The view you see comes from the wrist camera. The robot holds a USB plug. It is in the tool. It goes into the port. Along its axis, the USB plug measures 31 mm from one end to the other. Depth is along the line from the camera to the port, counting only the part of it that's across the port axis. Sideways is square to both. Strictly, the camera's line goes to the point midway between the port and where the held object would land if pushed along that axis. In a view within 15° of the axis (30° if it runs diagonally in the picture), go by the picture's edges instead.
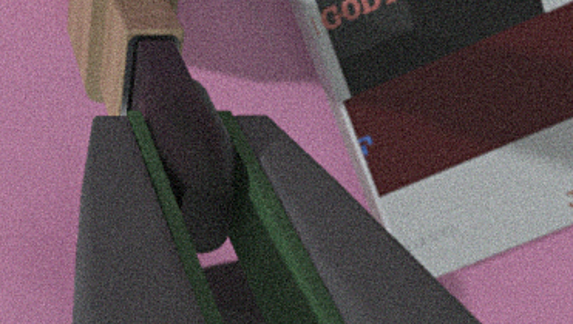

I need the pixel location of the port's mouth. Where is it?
(149, 85)
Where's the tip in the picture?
(151, 84)
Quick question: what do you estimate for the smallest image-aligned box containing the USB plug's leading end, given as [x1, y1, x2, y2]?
[129, 40, 174, 127]
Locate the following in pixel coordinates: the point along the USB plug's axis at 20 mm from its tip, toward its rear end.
(183, 162)
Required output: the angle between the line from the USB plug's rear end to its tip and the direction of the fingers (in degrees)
2.1
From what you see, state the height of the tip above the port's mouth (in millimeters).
1
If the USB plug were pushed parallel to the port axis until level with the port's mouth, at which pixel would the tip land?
(149, 79)
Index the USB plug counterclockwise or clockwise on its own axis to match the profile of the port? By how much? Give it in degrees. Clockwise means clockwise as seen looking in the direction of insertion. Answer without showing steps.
0.0 degrees
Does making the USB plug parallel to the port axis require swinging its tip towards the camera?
Yes
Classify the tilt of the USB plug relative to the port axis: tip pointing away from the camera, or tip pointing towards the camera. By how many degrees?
2.5 degrees away
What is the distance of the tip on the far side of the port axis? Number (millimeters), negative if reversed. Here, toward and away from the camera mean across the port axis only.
-1
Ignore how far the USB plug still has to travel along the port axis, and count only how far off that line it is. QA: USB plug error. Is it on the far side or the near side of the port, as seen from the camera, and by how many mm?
Near side, 1 mm
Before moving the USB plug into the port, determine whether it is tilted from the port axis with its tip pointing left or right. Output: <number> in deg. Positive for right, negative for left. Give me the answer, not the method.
0.1
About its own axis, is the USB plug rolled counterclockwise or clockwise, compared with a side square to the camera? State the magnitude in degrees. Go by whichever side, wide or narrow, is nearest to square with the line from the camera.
25.2 degrees clockwise
